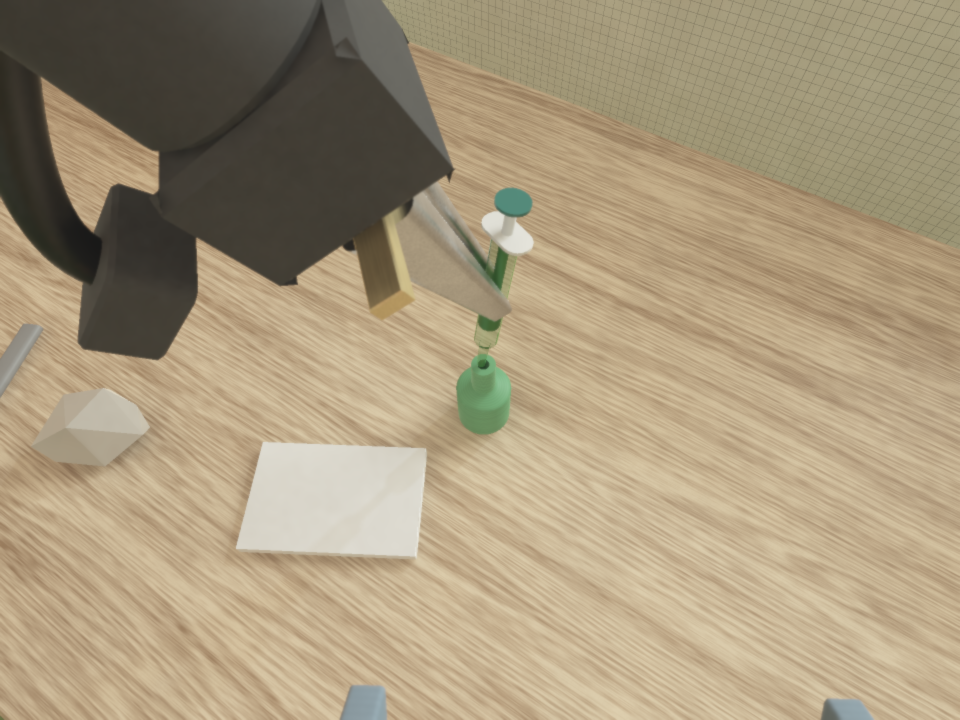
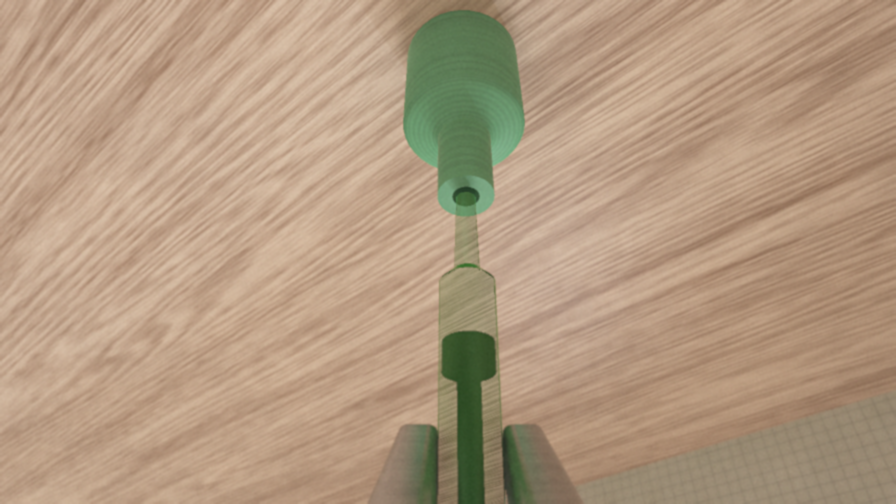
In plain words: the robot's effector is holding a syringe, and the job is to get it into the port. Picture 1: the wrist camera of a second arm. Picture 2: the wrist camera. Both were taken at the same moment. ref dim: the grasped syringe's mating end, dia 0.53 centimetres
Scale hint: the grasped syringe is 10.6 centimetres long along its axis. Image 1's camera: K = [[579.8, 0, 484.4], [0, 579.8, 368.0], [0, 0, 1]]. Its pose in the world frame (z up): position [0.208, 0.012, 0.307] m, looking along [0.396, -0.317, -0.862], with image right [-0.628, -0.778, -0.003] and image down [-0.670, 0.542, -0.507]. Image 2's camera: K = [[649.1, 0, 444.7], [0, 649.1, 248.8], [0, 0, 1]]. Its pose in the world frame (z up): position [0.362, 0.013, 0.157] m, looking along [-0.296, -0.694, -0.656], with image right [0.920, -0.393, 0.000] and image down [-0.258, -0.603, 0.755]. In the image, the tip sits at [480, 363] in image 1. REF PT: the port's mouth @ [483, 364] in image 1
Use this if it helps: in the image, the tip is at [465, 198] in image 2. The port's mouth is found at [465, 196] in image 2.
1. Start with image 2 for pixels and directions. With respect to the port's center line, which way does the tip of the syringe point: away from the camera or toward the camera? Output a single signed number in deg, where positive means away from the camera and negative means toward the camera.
-7
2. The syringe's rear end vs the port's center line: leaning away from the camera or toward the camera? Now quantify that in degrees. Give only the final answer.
Away, 7°
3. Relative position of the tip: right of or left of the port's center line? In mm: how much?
Left, 0.1 mm
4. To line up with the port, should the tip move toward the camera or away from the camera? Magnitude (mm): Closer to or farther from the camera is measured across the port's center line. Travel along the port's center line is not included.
Away, 1.4 mm
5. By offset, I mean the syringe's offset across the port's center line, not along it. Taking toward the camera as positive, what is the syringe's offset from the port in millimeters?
1.4 mm
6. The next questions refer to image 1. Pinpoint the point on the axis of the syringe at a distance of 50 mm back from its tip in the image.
[493, 301]
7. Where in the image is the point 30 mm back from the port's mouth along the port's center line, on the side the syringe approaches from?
[483, 331]
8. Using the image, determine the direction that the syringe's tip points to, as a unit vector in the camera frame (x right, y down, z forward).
[-0.11, 0.53, 0.84]
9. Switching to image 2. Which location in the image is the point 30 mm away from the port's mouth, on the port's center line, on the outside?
[469, 306]
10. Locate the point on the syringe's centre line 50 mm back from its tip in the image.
[469, 421]
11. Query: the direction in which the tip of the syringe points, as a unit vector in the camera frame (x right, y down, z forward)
[0.00, -0.83, 0.56]
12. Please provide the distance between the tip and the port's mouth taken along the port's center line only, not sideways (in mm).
1.8 mm
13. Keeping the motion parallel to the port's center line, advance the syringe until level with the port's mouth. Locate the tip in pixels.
[465, 192]
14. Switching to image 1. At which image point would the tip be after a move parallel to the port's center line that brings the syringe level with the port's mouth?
[480, 365]
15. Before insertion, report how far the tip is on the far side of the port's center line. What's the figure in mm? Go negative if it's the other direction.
-0.5
